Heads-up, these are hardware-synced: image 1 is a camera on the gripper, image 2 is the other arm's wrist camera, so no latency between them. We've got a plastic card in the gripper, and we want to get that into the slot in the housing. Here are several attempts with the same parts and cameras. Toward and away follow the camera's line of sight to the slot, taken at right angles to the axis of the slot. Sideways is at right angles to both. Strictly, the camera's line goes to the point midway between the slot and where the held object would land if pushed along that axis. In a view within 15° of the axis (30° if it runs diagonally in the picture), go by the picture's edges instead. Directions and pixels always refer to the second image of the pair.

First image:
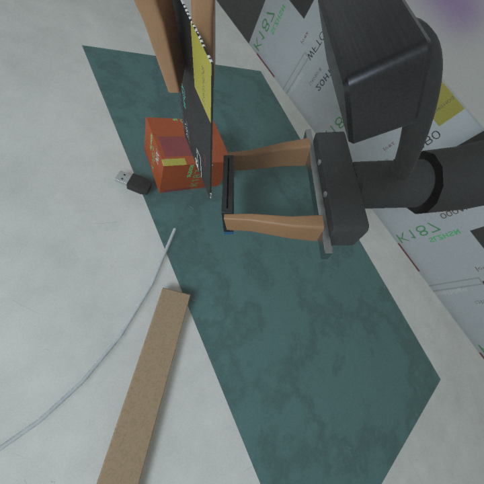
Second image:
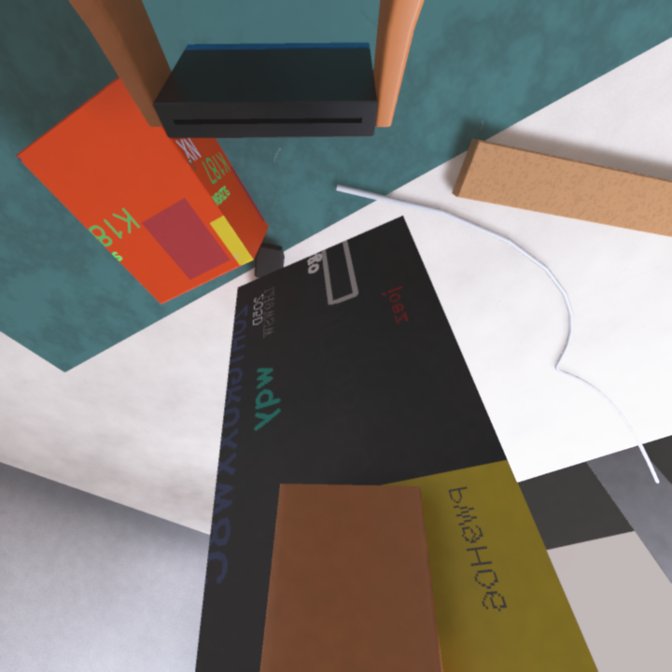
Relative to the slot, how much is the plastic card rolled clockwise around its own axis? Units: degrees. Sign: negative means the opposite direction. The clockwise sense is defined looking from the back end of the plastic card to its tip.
-23
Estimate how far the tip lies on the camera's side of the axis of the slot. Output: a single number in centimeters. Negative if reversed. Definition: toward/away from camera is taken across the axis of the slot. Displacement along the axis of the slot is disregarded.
-1.64
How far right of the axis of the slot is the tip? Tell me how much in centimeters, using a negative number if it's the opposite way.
+1.76
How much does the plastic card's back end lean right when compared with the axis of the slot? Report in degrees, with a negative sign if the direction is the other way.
+5
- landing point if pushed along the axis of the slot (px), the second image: (317, 184)
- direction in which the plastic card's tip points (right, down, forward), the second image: [-0.11, -0.80, 0.59]

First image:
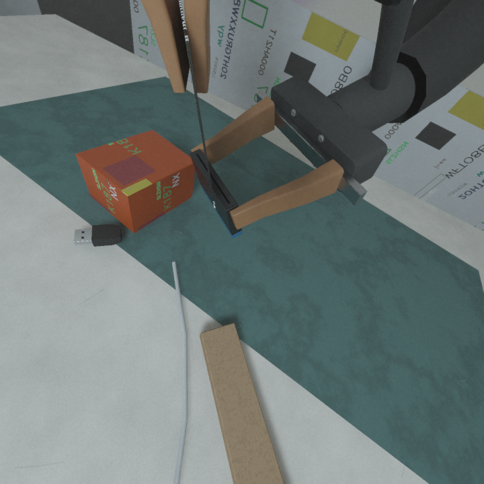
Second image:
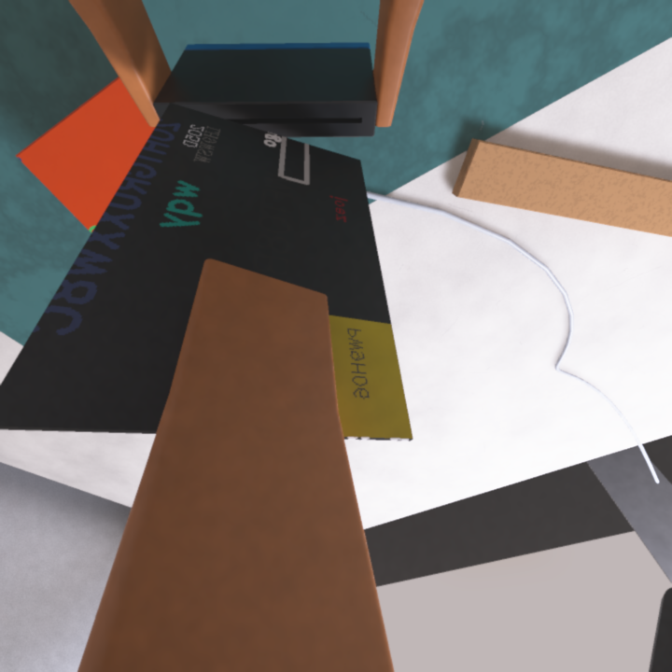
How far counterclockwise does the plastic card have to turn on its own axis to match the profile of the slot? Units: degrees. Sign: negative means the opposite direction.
+18
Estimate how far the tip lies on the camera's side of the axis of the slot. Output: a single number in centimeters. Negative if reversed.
-0.14
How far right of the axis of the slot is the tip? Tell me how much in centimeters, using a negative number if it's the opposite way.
+0.22
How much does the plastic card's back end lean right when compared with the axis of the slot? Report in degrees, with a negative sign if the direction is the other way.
+1
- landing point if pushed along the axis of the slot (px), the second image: (274, 129)
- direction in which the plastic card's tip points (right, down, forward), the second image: [-0.05, -0.83, 0.55]
